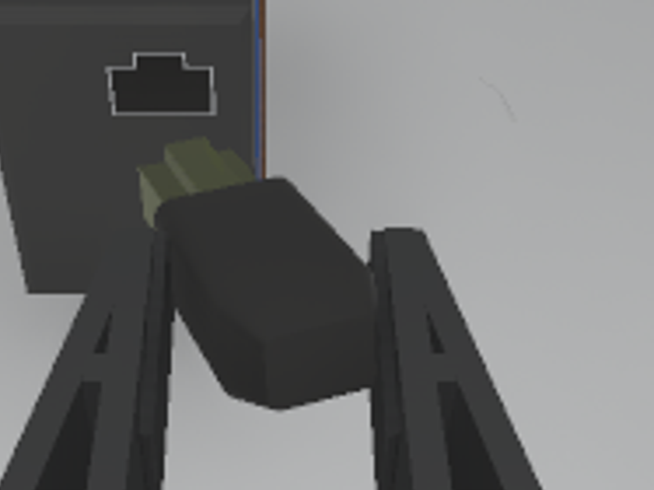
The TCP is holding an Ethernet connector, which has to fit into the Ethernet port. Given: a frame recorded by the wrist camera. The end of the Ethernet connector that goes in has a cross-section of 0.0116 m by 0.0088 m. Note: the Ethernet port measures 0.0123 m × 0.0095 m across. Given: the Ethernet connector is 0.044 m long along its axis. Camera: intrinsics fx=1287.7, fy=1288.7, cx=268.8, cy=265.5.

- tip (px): [187, 182]
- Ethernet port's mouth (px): [161, 91]
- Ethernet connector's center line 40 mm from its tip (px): [307, 344]
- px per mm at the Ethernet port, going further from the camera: 6.1
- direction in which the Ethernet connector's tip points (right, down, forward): [-0.34, -0.44, 0.83]
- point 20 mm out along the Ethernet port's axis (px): [152, 204]
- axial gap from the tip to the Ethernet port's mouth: 13.8 mm
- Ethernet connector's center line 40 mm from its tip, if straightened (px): [170, 464]
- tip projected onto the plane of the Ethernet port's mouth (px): [192, 106]

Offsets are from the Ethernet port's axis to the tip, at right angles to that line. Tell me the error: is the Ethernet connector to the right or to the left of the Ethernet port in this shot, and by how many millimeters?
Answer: To the right, 3.9 millimeters

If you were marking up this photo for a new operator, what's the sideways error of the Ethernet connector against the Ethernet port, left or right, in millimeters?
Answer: Right, 3.9 mm

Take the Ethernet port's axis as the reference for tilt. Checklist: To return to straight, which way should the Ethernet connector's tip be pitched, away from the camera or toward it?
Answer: The tip should be pitched 22° toward the camera.

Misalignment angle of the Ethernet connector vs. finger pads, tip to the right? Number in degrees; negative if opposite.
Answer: -20

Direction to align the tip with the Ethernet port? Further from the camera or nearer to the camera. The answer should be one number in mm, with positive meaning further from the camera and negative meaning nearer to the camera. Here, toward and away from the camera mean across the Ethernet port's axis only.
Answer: -2.0

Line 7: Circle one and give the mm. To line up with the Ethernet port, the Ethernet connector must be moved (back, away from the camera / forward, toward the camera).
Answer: Forward, toward the camera, 2.0 mm

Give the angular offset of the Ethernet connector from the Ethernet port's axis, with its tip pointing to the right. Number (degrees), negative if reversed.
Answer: -17
